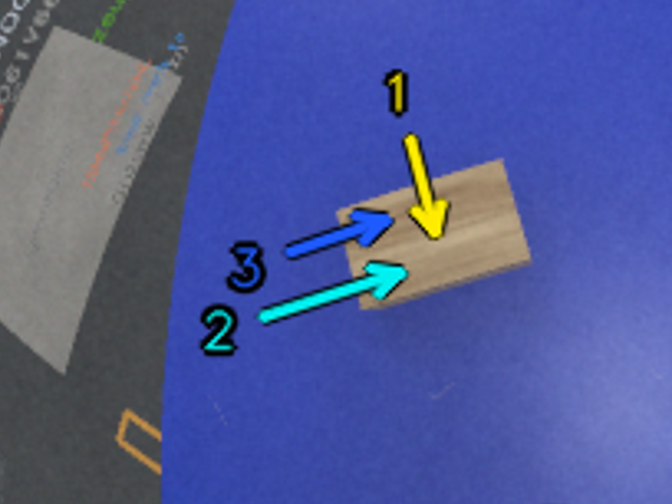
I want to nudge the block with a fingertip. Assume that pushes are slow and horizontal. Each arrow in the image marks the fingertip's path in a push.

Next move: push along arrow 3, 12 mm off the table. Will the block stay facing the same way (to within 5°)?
No
